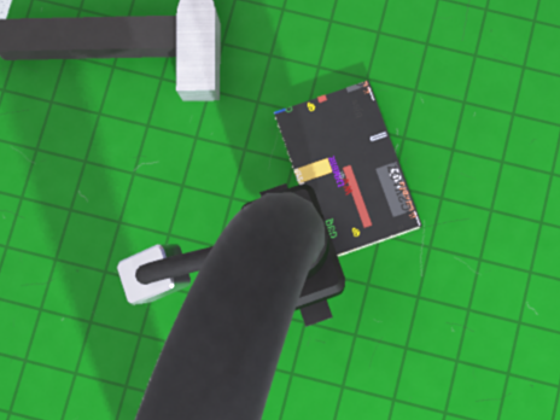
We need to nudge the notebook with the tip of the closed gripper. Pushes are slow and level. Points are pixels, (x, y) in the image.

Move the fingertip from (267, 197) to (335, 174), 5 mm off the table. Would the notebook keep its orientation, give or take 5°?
Yes
